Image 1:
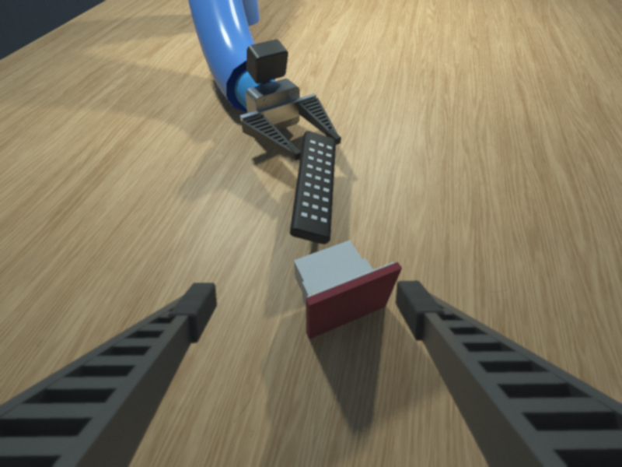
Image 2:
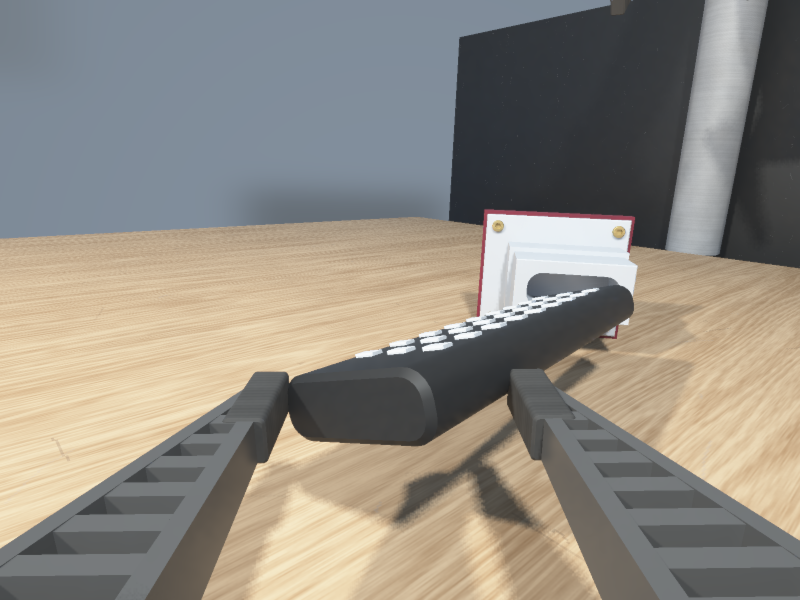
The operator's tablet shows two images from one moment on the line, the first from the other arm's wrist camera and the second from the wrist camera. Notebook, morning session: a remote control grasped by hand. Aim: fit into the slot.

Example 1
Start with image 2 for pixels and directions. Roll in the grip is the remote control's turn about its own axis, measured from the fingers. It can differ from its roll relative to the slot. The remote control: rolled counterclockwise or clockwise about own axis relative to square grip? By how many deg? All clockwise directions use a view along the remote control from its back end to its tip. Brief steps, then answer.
Across its tip, its midline runs from [580, 293] to [586, 321]
Square in the fingers, that would run from [584, 293] to [582, 321]
So it's rolled about 13° counterclockwise
Final answer: Counterclockwise, 13°
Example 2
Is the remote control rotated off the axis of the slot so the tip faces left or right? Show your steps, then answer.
Tip at [583, 307]
50 mm back along its center line: [530, 330]
If it were straight, that would be at [616, 352]
The difference has a component of 83.1 px left
At about 3.5 px/mm, that's 83.1 / 3.5 = 23.7 mm
Its back end leans asin(23.7 / 50) = 28° that way, so its tip points right
Final answer: Right
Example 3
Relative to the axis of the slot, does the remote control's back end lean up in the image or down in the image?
Up
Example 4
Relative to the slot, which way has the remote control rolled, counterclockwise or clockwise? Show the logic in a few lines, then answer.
Across its tip, its midline runs from [580, 293] to [586, 321]
Matched to the slot, that would run from [585, 293] to [581, 321]
So it's rolled about 18° counterclockwise
Final answer: Counterclockwise
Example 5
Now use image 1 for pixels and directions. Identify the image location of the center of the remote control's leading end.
[309, 237]
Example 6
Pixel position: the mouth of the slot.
[321, 258]
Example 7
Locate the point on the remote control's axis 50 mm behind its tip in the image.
[314, 194]
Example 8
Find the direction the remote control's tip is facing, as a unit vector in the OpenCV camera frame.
[-0.09, 0.82, -0.56]
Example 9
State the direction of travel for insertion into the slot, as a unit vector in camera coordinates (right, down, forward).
[0.40, 0.73, -0.56]
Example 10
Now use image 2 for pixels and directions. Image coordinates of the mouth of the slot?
[572, 292]
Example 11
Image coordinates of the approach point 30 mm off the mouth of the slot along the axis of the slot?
[586, 311]
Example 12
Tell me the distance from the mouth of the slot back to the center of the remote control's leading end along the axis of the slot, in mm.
24.3 mm
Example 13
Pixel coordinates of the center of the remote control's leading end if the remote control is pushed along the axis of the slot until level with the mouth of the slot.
[572, 292]
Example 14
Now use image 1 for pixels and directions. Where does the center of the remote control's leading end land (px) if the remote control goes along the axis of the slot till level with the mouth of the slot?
[321, 259]
